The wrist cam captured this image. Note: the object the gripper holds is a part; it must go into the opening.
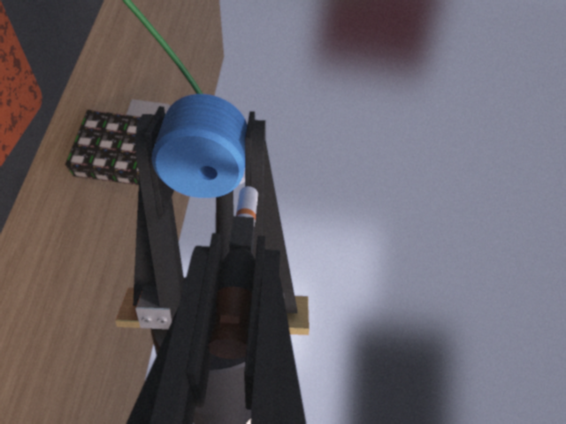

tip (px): (248, 192)
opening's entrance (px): (207, 173)
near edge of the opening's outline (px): (208, 166)
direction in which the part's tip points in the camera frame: [0.04, -0.73, 0.68]
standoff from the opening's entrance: 10.0 mm
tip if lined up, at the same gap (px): (204, 191)
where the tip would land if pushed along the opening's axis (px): (250, 174)
